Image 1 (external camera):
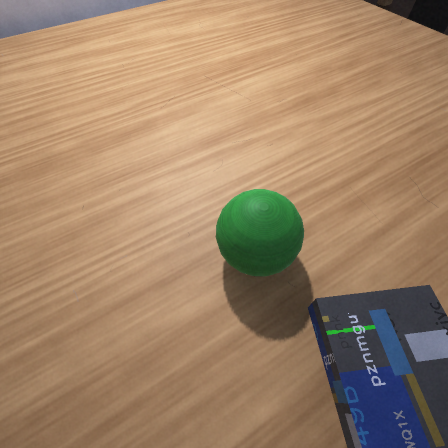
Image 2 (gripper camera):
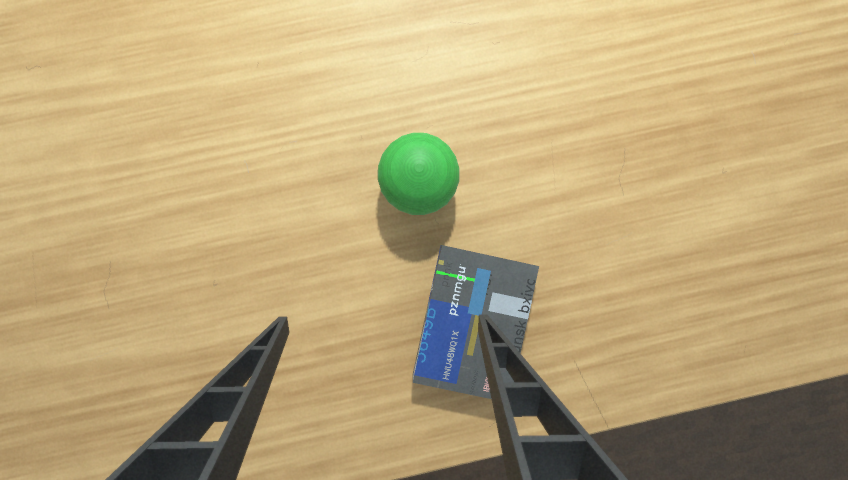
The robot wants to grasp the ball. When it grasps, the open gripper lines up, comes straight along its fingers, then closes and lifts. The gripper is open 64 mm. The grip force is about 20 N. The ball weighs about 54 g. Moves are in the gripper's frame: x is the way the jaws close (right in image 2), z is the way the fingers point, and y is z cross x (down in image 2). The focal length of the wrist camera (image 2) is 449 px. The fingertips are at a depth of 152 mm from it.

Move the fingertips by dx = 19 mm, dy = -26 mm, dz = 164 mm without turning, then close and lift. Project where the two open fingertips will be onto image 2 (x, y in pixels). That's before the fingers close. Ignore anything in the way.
(375, 140) and (474, 140)

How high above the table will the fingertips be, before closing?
45 mm

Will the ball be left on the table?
Yes.
